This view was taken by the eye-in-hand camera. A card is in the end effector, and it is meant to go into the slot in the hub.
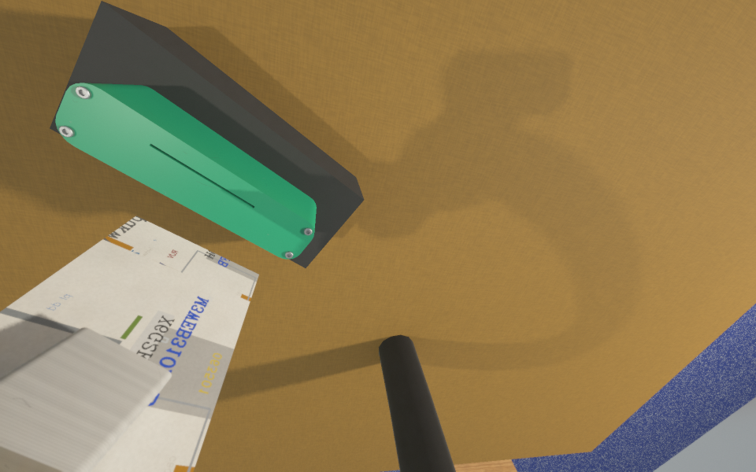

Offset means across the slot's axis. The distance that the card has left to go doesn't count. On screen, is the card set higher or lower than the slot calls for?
lower
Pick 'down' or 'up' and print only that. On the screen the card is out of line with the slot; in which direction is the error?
down
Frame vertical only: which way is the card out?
Toward the bottom
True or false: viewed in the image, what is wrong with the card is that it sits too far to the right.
True
